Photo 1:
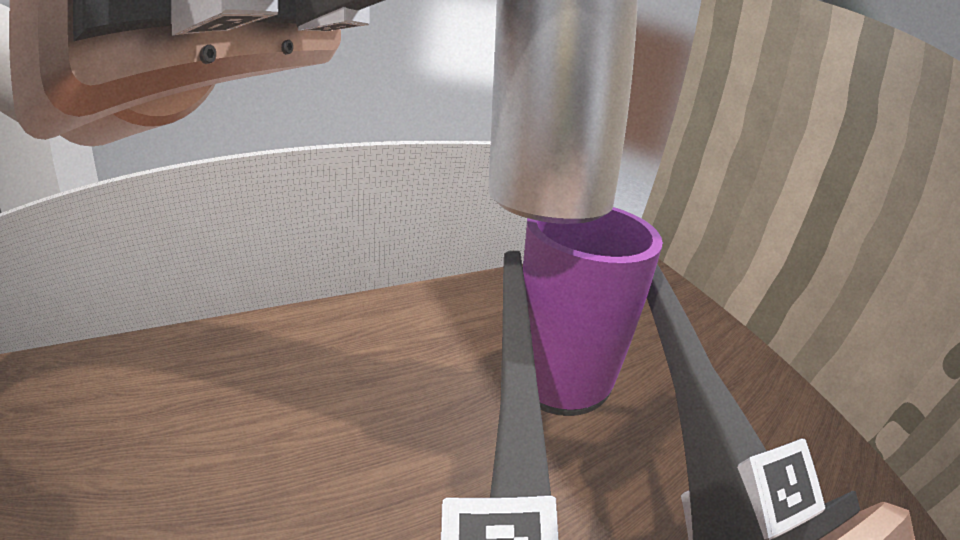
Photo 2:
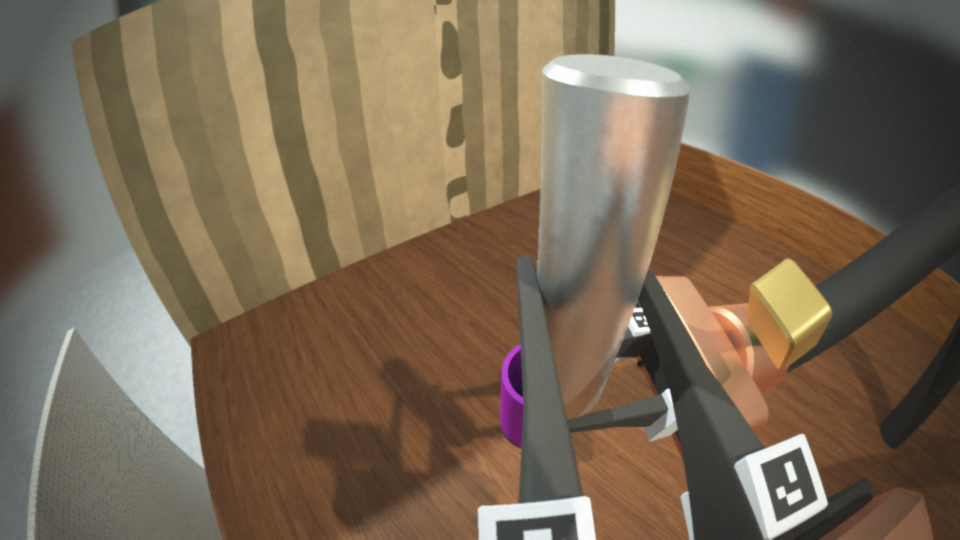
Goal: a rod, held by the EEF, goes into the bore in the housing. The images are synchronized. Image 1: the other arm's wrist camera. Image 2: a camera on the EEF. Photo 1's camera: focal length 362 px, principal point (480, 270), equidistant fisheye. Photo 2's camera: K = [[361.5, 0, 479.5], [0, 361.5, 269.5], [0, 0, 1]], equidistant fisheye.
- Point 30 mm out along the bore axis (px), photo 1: (611, 114)
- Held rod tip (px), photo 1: (550, 202)
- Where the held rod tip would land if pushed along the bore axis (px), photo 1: (546, 232)
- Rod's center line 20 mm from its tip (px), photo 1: (558, 118)

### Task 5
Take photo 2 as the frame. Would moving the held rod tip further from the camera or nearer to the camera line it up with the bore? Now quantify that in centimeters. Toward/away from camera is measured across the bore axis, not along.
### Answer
1.00 cm further

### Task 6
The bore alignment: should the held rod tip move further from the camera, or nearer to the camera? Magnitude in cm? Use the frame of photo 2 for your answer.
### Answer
1.00 cm further
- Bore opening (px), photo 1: (595, 226)
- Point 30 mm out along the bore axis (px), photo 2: (550, 332)

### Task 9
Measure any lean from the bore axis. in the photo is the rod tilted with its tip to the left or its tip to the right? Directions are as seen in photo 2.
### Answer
right

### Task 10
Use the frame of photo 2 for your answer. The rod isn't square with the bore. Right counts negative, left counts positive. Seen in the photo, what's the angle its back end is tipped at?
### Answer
2°
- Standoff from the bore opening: 0.81 cm
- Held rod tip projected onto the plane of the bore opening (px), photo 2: (561, 397)
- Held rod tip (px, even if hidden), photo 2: (564, 388)
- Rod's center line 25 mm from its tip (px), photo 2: (572, 355)
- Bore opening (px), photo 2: (543, 372)
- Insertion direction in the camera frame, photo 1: [-0.02, 0.85, 0.53]

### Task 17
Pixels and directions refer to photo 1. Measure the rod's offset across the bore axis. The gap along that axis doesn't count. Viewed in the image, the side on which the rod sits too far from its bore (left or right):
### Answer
Left
